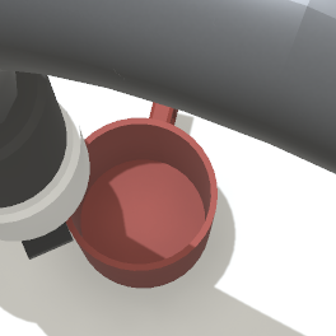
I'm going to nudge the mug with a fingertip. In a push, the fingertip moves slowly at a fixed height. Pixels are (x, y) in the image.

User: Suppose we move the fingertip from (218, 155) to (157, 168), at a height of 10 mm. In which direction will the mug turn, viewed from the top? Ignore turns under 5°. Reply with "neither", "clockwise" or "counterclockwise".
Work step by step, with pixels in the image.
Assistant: In the image, it goes mostly left.
The center of mass is at (144, 201). Projected to the push's height, it's at (144, 208).
The push's line passes above the center of mass.
Pushing left, above the center of mass, turns it counterclockwise.
Answer: counterclockwise
